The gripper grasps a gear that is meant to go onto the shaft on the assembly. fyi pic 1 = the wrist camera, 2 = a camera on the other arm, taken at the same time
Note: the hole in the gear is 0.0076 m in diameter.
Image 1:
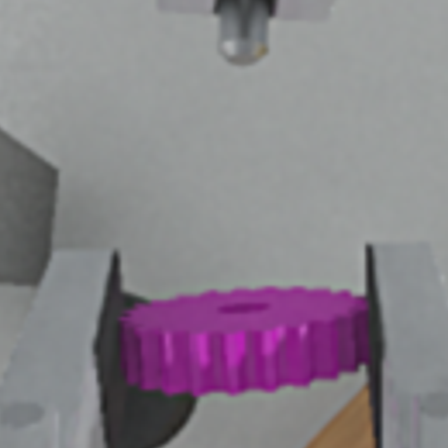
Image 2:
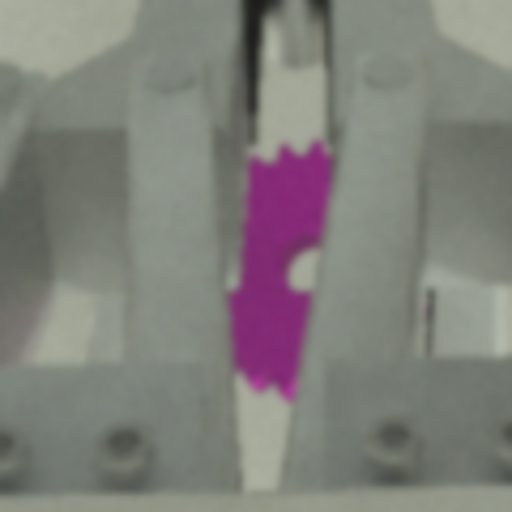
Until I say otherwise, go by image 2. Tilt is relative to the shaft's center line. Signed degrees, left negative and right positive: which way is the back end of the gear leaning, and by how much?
+7.9°
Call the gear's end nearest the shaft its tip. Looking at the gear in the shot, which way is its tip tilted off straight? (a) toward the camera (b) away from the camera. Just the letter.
a
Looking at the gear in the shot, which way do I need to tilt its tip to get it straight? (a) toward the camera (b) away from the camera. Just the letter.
b
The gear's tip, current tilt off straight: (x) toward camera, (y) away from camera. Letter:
x
